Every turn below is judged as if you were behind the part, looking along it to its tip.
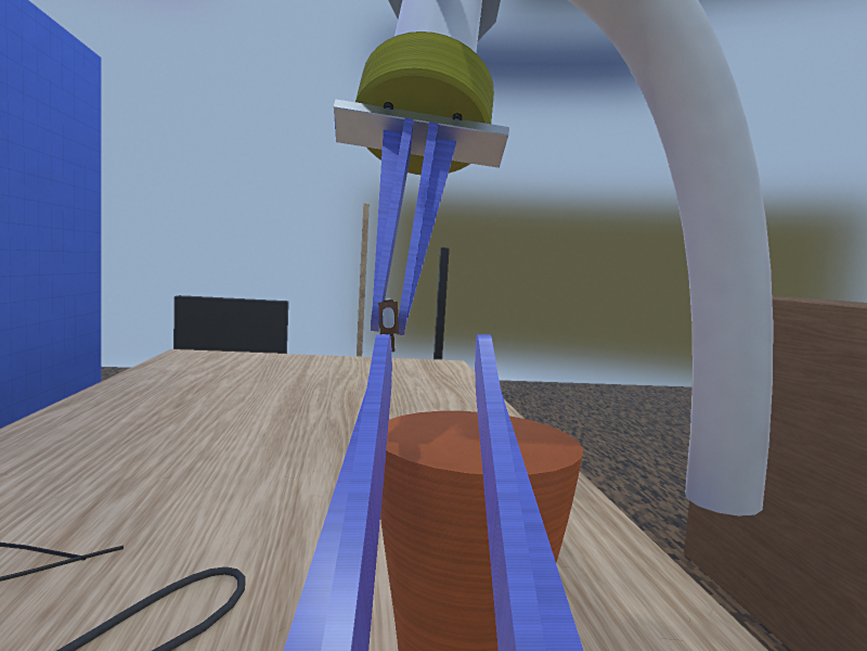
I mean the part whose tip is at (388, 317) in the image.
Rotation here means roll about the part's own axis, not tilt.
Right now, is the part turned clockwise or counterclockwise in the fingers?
Clockwise
